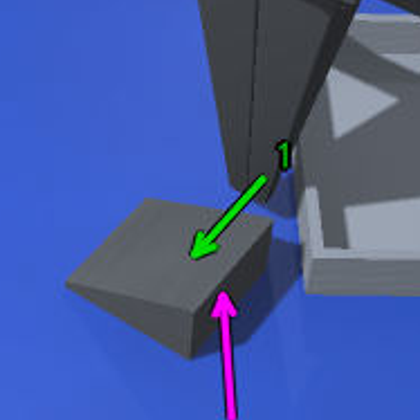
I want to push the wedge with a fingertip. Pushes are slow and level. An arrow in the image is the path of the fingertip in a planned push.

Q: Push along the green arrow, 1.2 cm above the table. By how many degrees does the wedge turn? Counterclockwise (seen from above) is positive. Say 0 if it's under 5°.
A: 0
